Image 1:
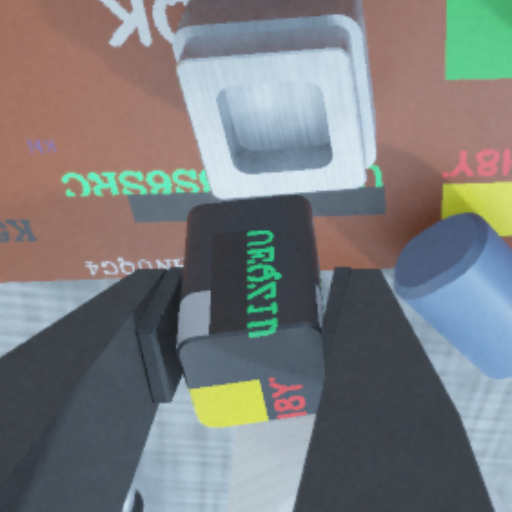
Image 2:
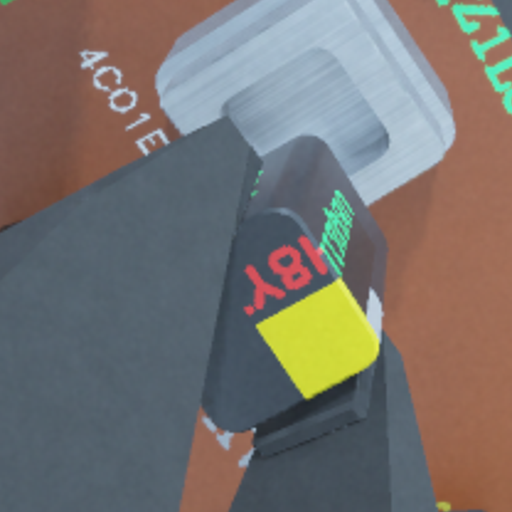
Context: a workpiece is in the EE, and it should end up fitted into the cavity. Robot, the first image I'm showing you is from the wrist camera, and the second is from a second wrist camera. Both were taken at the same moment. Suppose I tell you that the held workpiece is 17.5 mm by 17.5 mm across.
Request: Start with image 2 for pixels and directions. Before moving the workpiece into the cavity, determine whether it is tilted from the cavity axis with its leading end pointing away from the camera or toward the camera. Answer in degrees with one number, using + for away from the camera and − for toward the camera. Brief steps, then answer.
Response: If it were straight, the workpiece would be seen about 25° from end-on
It's seen about 21° from end-on
Its rear end leans 25 - 21 = 4° toward the camera, so its leading end points away from the camera
So: 4
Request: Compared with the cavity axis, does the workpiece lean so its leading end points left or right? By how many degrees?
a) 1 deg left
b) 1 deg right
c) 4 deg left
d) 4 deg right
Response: d
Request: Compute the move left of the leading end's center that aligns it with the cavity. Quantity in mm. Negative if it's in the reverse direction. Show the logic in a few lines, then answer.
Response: Leading end at (290, 228), cavity at (305, 128)
Gap along the axis ≈ 31.8 mm
Pushed straight in, it lands at (305, 131)
Its miss has a component of 0.4 px right
Scale that way ≈ 7.31 px/mm
Offset = 0.4 / 7.31 = 0.1 mm
So: 0.1
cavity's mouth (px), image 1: (276, 129)
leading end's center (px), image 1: (256, 244)
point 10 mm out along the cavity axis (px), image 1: (271, 161)
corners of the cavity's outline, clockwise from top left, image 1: (212, 87), (320, 79), (335, 167), (235, 175)
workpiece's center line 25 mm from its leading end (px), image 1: (259, 373)
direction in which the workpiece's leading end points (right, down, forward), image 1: [-0.18, -0.64, 0.74]
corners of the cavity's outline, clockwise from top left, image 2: (209, 110), (323, 38), (398, 146), (289, 213)
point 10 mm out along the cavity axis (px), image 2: (301, 154)
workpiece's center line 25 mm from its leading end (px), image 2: (257, 320)
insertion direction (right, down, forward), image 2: [-0.12, -0.38, 0.92]
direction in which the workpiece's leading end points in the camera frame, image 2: [-0.07, -0.29, 0.96]
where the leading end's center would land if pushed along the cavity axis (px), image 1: (274, 128)
